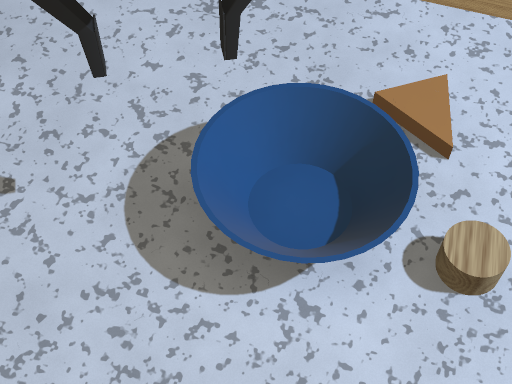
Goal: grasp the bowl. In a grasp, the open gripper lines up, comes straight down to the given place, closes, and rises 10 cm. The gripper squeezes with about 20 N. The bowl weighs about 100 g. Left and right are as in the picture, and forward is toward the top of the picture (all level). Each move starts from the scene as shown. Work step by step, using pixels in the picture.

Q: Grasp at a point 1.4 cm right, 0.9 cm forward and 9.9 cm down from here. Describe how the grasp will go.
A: Open fingertips: [160, 183] and [251, 169]
Their height above the table: 3.4 cm
Way in: clear.
The fingers overlap it by 1.0 cm from their tips.
Width at the pads: 1.0 cm
Once gripped, the pads press on it about 20° from head-on.
Weight: about 100 g
Center of mass: [301, 190], 6.0 cm horizontally from the middle of where it's gripped
That's more twist than the pads can resist.
Answer: It swings in the fingers, since they grip too far from its center of mass.

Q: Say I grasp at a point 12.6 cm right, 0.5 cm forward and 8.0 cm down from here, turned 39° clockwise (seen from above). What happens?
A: Open fingertips: [363, 145] and [453, 181]
Their height above the table: 5.4 cm
Way in: clear.
Between the pads: nothing. They close 1.0 cm short of it.
Answer: The fingers miss it, and close on air.

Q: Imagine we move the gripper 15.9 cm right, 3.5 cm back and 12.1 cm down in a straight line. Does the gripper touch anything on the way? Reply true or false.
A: Path of the gripper's tip: [164, 60] to [461, 262]
Height above the table: 13.3 cm to 1.3 cm
After 16.0 cm, a finger hits the bowl at [364, 242].
Answer: true

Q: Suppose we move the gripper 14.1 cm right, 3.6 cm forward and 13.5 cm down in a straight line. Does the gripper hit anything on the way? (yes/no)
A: Path of the gripper's tip: [164, 60] to [408, 177]
Height above the table: 13.3 cm to -0.1 cm
After 13.3 cm, a finger hits the bowl at [395, 132].
Answer: yes
